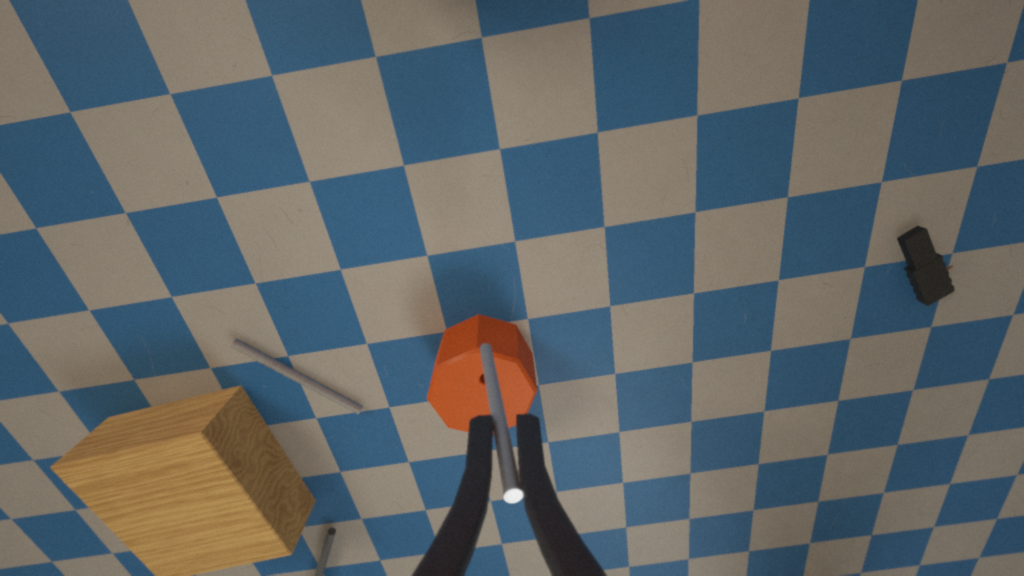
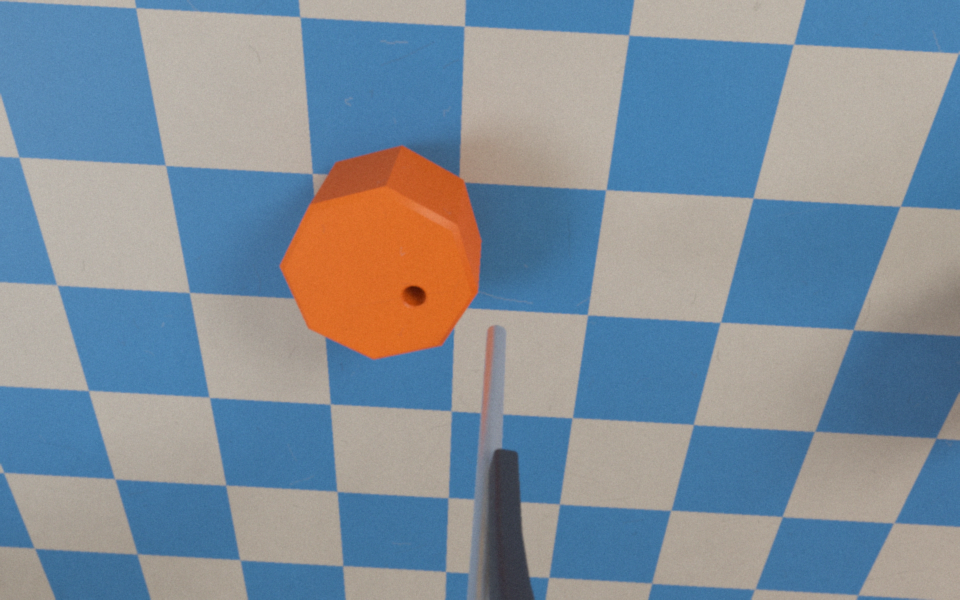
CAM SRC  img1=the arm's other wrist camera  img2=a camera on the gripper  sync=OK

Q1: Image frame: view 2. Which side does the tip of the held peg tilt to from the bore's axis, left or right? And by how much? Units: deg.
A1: right, 1 deg

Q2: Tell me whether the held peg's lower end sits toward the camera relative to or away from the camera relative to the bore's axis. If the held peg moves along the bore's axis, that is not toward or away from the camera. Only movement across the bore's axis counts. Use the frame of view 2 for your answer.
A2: away

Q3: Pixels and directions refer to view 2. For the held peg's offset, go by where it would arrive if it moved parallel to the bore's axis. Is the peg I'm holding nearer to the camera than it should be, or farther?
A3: It's farther than it should be.

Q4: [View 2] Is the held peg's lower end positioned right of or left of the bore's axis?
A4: right

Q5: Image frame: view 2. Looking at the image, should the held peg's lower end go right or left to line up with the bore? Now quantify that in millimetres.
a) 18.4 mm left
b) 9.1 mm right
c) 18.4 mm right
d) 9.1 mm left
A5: a

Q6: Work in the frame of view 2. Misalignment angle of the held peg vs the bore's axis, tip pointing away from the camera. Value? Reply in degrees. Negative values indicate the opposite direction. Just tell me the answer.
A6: -7

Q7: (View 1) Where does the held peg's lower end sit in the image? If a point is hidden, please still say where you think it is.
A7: (485, 348)

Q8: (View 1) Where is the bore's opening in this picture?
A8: (486, 379)

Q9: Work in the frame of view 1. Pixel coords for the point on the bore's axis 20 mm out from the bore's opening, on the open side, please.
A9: (485, 415)

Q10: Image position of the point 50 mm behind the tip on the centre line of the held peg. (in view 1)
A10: (506, 459)

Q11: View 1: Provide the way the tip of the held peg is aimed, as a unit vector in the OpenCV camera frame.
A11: [-0.16, -0.42, 0.90]

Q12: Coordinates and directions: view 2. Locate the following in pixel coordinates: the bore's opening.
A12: (414, 297)

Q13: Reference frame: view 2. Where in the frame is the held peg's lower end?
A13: (496, 332)

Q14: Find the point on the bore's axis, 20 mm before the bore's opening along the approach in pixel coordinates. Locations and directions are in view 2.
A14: (402, 349)

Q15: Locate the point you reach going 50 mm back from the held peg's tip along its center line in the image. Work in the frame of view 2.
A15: (484, 541)

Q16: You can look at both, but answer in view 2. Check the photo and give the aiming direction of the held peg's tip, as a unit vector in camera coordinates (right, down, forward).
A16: [0.06, -0.61, 0.79]

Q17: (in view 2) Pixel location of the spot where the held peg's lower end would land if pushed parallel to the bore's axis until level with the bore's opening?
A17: (496, 314)

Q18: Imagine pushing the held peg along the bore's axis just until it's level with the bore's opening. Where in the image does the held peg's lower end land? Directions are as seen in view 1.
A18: (486, 337)
